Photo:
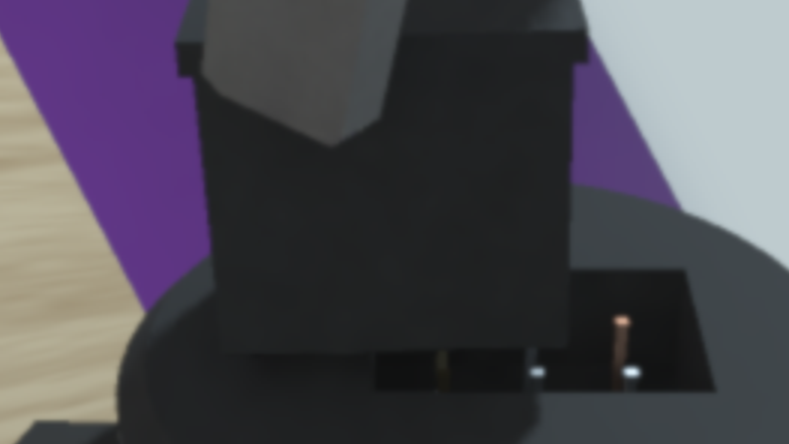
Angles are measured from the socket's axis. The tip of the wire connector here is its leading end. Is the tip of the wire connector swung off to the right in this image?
Yes.

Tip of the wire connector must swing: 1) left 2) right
1

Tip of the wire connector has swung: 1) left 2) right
2

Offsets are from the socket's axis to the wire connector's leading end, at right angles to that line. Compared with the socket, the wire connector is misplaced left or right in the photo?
Left

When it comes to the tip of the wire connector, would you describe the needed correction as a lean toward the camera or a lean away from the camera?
Away
